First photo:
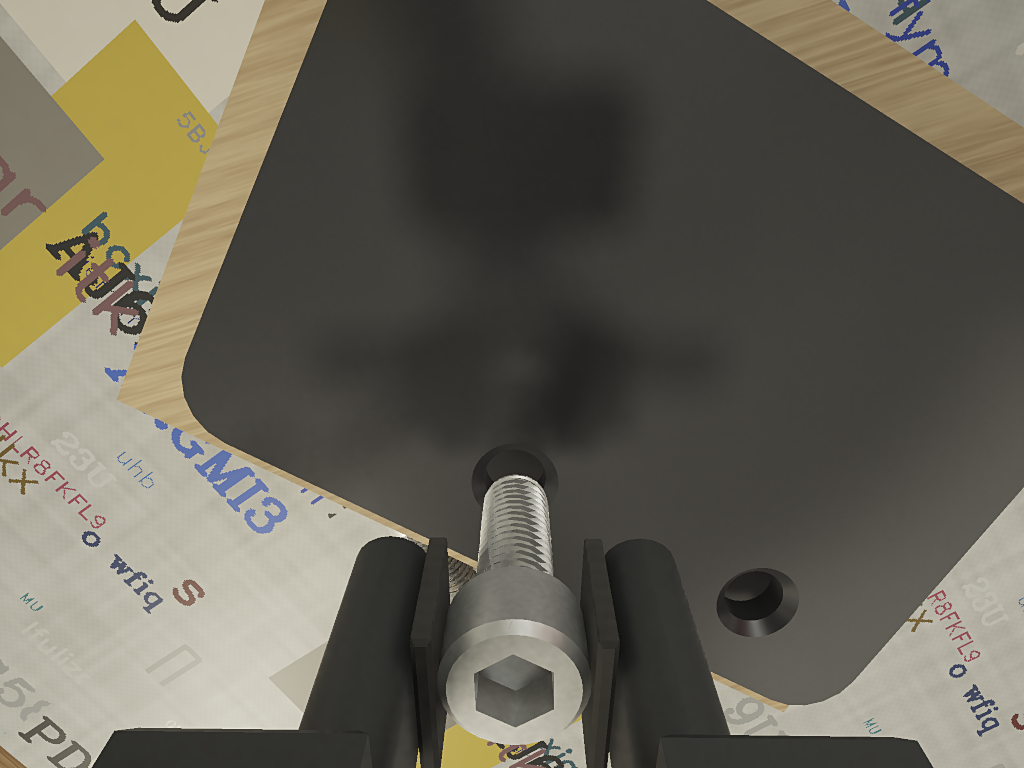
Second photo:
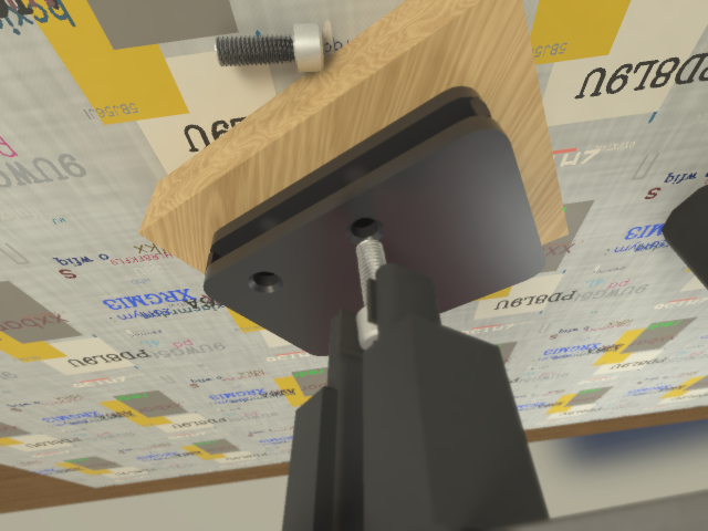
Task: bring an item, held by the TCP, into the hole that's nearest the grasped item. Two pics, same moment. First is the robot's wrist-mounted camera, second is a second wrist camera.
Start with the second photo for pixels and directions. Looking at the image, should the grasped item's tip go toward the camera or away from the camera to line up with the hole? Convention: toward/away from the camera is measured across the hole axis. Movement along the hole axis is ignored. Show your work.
The second photo: tip at (369, 248), hole at (365, 231)
The first photo: tip at (515, 502), hole at (514, 483)
Let g be the gap along the axis, d the offset away from the second photo's camera, and s the offset to the right in the second photo
s ≈ 0.5 mm
In the second photo it looks 6.0 mm out along the axis: 0.71 g + 0.71 d = 6.0
In the first photo it looks 2.8 mm out along the axis: 0.45 g - 0.56 d - 0.69 s = 2.8
Solving: g = 7.8 mm, d = 0.7 mm
So: Toward
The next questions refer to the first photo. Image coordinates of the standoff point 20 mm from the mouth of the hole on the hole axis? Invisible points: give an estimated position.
(514, 549)
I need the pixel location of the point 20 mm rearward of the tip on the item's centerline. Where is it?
(515, 578)
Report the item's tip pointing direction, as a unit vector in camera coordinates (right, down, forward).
[0.01, -0.31, 0.95]
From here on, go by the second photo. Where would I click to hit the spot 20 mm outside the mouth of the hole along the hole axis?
(372, 273)
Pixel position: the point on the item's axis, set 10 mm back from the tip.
(373, 269)
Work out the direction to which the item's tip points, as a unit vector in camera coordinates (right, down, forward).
[-0.10, -0.78, 0.62]
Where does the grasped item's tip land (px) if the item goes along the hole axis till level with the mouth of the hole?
(366, 232)
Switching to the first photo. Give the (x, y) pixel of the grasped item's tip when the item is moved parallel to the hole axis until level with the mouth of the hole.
(516, 479)
